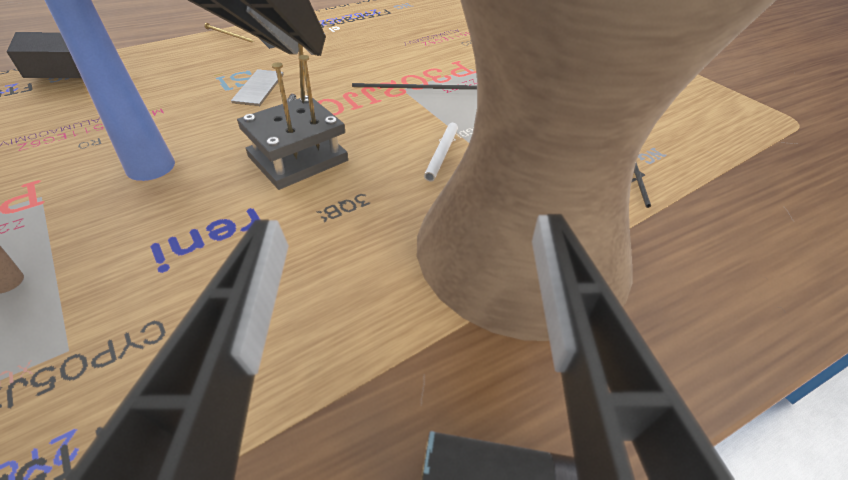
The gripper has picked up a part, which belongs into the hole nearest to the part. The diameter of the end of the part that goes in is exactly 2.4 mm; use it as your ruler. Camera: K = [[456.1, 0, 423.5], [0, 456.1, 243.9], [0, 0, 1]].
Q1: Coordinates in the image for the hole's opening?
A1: [301, 110]
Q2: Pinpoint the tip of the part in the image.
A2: [303, 103]
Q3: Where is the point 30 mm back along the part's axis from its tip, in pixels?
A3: [301, 59]
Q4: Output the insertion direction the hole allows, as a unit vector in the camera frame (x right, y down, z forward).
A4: [-0.03, 0.69, 0.73]
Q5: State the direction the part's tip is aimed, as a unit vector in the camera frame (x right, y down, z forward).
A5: [-0.19, 0.52, 0.83]
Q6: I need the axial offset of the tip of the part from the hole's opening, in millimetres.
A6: 3.2 mm
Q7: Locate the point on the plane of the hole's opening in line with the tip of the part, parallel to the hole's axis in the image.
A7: [303, 108]
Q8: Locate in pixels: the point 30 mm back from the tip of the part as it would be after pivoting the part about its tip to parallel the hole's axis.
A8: [294, 52]
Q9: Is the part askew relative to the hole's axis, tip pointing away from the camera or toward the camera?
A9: Away
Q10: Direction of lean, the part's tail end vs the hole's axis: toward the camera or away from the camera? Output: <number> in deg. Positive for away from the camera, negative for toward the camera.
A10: -13
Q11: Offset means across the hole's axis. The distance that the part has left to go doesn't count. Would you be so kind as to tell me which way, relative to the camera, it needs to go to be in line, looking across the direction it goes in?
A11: Toward the camera
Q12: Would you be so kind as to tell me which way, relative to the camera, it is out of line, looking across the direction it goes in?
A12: Away from the camera
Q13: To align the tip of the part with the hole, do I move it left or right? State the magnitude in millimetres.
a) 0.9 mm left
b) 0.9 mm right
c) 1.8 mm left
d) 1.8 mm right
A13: c
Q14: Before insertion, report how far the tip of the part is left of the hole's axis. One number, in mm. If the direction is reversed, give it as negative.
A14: -1.8
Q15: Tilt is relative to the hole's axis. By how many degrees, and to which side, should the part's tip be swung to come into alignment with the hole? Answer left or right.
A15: 6 degrees, right
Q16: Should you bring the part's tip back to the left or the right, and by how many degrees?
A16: The right, 6°
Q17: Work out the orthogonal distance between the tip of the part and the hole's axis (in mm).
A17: 2.8 mm
